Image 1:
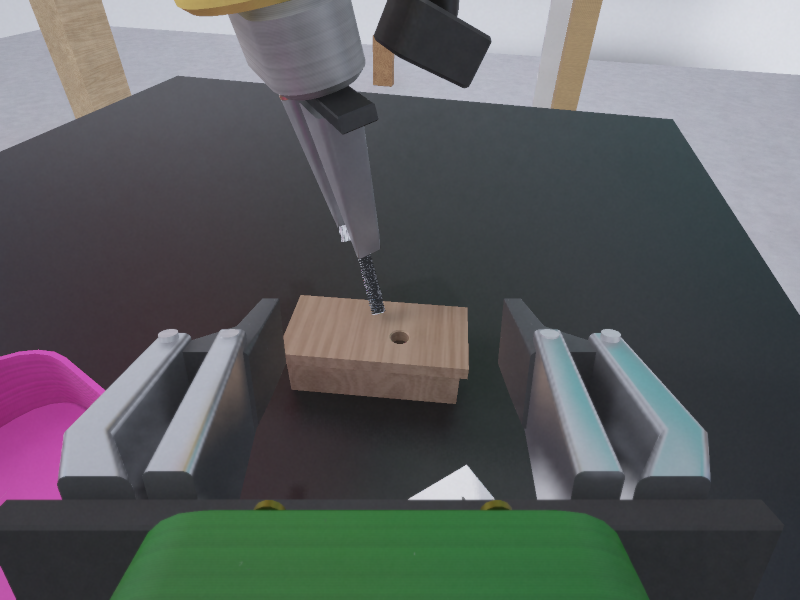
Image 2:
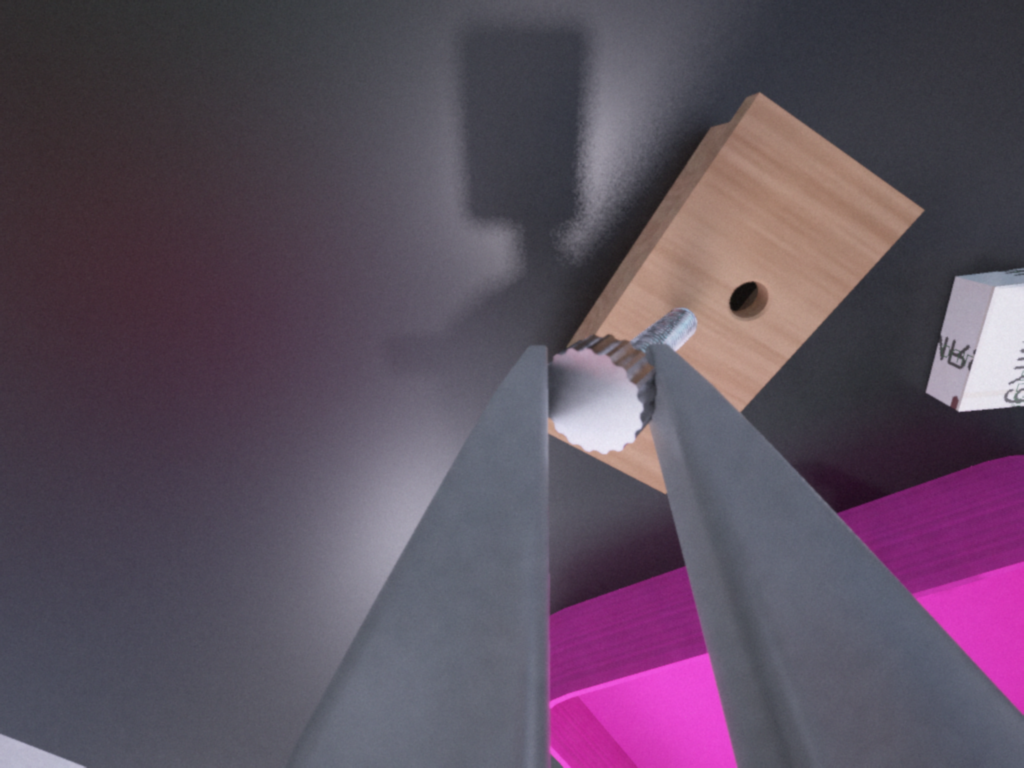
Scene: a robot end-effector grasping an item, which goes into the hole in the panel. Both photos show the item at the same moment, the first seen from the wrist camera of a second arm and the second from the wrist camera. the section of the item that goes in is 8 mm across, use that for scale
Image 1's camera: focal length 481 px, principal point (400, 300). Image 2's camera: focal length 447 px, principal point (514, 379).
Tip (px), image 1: (378, 313)
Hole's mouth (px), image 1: (399, 336)
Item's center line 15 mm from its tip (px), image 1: (371, 285)
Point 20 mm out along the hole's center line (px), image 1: (400, 306)
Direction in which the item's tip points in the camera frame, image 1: [0.23, 0.96, 0.15]
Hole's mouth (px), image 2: (749, 300)
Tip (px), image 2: (681, 322)
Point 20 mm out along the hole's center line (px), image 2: (790, 326)
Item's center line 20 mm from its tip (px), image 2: (650, 349)
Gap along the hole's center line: 4 mm
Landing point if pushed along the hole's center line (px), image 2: (676, 317)
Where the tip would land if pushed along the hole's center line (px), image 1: (378, 318)

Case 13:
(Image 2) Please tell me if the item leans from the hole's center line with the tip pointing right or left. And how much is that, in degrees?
Right, 33°

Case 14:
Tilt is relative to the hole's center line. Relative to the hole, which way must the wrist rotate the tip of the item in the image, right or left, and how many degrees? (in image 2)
Left, 33 degrees

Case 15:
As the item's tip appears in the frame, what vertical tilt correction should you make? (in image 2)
Tip tilted down

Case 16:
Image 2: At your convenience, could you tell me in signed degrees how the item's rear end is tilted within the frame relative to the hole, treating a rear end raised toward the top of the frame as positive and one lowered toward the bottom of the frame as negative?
-2°

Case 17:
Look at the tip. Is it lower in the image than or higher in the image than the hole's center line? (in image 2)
Lower

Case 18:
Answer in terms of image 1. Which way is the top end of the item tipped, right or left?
It's tipped left.

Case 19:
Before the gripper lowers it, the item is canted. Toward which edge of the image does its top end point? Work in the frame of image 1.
Left
